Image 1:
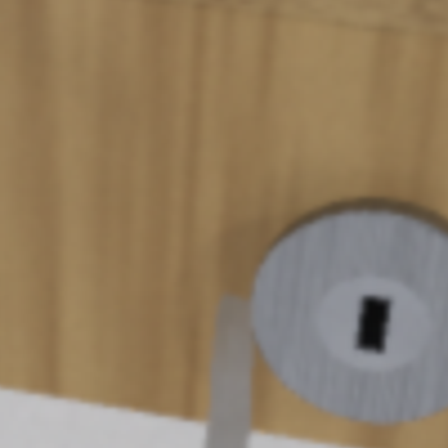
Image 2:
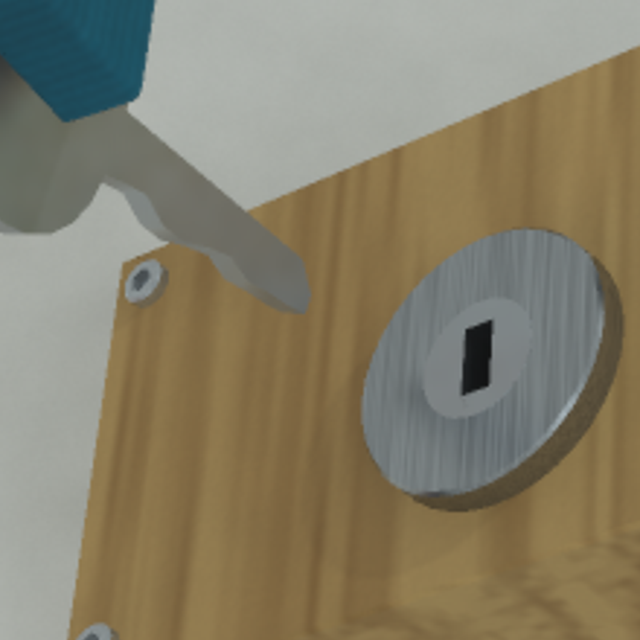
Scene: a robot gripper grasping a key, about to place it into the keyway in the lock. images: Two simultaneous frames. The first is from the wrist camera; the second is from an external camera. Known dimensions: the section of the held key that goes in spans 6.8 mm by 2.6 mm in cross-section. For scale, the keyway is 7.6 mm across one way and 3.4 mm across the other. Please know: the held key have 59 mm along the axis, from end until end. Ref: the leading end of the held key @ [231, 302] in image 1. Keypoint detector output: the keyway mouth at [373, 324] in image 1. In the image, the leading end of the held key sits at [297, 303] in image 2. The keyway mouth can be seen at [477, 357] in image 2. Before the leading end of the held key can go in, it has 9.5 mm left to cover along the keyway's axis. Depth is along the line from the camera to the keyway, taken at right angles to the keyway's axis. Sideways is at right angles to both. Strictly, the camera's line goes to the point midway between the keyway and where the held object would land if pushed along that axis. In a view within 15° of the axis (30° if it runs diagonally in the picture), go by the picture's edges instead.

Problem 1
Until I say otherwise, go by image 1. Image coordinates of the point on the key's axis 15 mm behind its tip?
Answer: [227, 398]
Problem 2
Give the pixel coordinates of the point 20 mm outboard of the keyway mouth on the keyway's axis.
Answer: [349, 429]
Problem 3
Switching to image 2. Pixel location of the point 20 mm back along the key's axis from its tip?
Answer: [184, 211]
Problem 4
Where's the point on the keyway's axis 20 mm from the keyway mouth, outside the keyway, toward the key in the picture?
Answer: [343, 255]
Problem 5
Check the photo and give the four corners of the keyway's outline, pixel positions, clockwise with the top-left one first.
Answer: [465, 329], [493, 318], [489, 386], [461, 396]
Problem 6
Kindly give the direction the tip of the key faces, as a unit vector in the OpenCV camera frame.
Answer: [0.44, 0.42, 0.79]
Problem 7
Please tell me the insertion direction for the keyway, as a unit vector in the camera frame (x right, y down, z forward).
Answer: [0.58, 0.48, 0.66]
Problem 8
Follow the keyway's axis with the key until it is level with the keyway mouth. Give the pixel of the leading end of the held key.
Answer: [358, 349]
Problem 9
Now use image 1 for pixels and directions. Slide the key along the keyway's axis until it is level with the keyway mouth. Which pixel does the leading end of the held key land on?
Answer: [247, 257]
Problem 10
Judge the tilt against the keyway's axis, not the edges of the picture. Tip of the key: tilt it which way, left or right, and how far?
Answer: 10.5° to the right
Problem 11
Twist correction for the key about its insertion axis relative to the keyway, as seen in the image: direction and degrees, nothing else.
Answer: counterclockwise 18.0°
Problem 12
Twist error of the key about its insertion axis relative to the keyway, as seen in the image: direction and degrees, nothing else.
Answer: clockwise 18.0°
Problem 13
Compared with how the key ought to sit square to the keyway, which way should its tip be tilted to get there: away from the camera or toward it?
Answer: Away from the camera
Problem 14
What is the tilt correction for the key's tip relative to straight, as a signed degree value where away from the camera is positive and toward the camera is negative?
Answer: +5.4°
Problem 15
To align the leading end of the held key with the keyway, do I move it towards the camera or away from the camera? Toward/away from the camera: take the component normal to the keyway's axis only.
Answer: Away
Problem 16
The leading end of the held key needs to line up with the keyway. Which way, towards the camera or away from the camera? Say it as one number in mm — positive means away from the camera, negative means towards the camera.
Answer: +4
